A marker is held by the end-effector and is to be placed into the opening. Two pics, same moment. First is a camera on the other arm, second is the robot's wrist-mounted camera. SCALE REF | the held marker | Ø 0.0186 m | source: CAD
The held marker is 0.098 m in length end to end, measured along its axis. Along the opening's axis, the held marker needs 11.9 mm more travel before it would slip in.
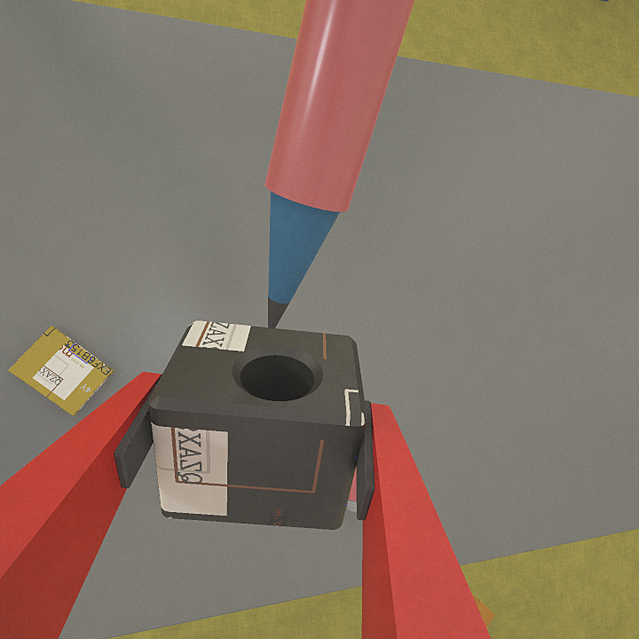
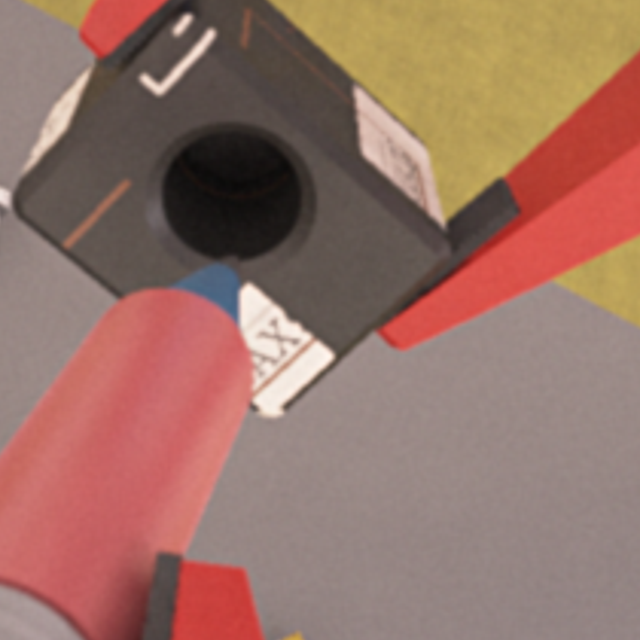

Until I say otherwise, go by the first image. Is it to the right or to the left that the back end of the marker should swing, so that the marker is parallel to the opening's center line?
Left
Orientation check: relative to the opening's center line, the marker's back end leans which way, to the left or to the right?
Right
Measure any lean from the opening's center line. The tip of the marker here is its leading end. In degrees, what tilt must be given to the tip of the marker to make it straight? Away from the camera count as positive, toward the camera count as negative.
+3°
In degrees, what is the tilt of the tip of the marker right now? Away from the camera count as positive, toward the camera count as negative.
-3°
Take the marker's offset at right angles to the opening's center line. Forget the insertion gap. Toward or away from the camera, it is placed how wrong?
Too far away from the camera
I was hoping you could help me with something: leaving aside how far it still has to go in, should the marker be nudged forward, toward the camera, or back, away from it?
forward
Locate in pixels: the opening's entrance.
(278, 370)
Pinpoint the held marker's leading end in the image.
(271, 326)
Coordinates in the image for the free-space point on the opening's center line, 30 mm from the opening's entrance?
(287, 264)
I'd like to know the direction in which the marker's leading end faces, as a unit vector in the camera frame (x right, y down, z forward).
[-0.28, 0.86, 0.43]
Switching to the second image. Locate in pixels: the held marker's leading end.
(231, 262)
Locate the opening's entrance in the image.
(230, 203)
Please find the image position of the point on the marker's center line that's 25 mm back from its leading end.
(187, 338)
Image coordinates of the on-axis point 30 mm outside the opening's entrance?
(220, 301)
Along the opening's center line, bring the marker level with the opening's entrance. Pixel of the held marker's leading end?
(235, 225)
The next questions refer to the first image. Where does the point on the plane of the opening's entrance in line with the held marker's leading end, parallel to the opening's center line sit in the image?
(268, 365)
